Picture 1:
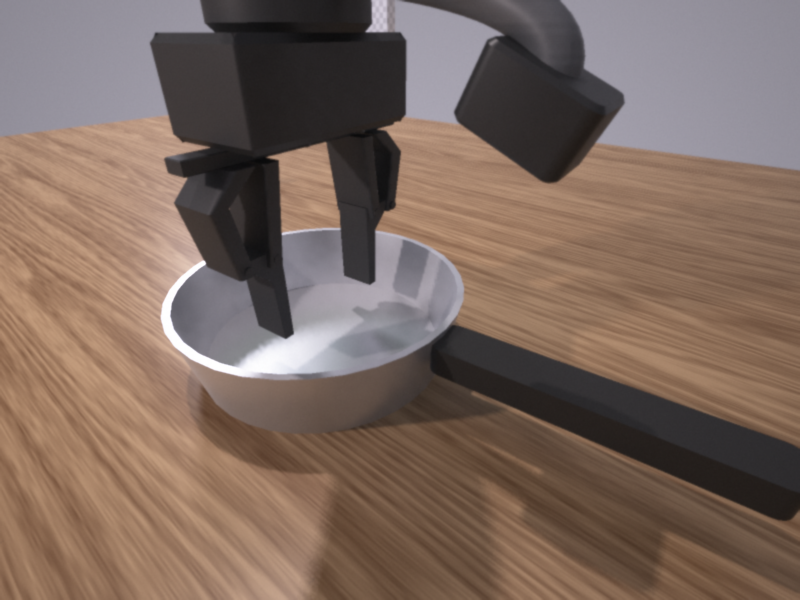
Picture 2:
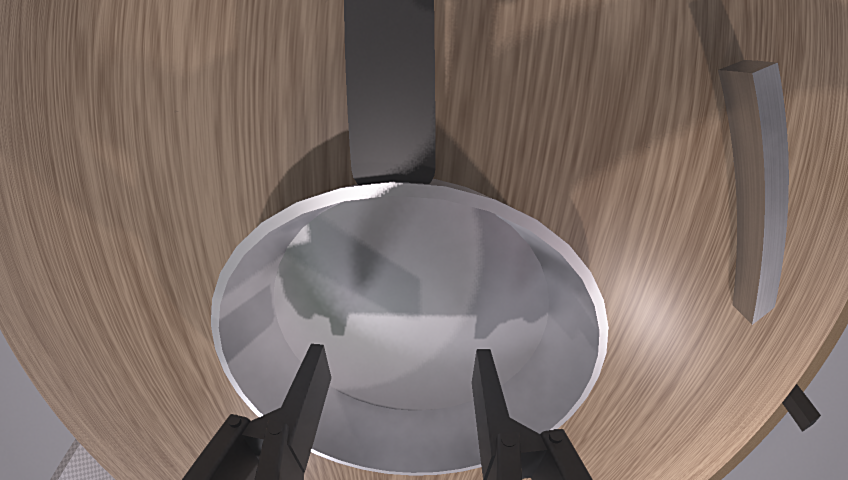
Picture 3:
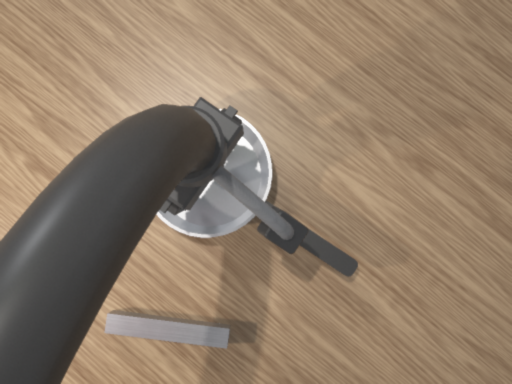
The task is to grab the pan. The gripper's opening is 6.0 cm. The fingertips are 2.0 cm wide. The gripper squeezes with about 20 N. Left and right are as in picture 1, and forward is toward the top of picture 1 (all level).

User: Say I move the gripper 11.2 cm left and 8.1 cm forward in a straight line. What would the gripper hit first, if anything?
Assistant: The pan
